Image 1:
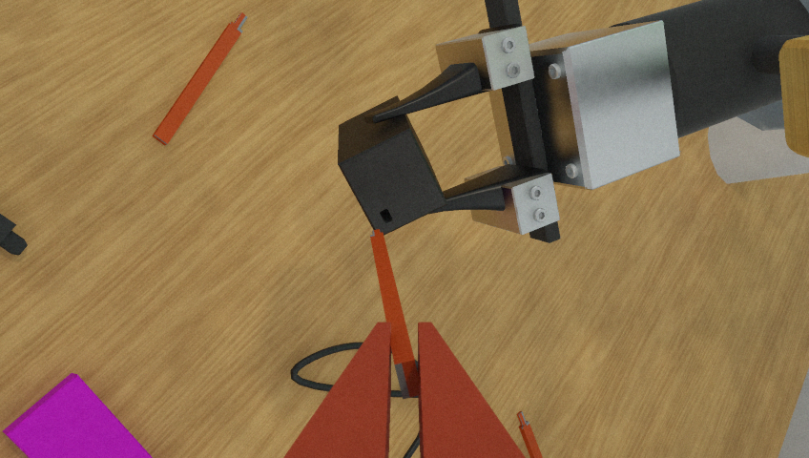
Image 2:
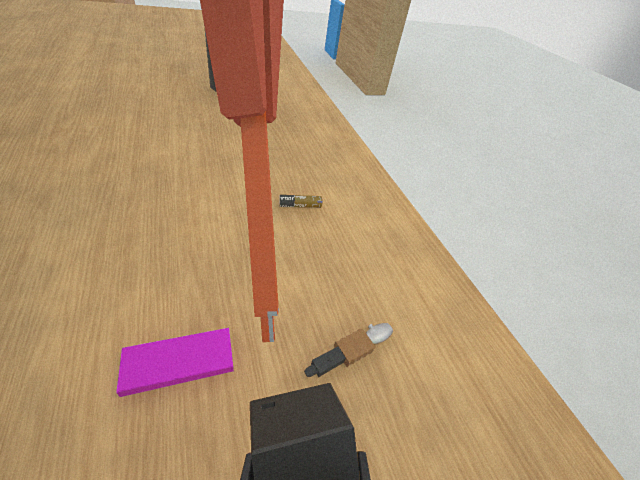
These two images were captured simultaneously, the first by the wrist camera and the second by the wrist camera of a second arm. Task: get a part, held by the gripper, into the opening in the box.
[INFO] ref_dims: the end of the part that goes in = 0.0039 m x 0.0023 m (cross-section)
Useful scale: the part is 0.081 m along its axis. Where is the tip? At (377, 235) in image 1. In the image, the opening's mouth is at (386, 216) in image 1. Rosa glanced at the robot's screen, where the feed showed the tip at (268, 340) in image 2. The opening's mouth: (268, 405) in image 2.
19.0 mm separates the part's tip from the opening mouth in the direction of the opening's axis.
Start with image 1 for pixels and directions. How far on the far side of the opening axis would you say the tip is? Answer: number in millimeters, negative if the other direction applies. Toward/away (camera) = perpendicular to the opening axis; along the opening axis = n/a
-1
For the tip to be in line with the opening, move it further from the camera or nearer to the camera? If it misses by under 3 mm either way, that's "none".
none
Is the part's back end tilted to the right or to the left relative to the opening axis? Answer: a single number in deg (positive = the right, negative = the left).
2
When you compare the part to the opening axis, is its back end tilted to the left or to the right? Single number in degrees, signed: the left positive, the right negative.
-2
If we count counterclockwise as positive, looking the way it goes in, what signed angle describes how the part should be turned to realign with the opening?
14°
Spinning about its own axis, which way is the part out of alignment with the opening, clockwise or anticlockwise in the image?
It's out clockwise.
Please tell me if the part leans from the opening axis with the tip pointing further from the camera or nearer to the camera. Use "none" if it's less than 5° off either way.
none
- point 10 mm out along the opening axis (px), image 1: (388, 227)
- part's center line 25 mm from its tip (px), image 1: (383, 266)
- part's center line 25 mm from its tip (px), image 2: (263, 262)
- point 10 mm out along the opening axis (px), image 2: (264, 374)
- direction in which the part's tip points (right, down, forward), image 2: [0.05, 0.99, 0.09]
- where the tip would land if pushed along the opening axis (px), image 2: (275, 398)
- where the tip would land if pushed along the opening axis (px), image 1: (374, 213)
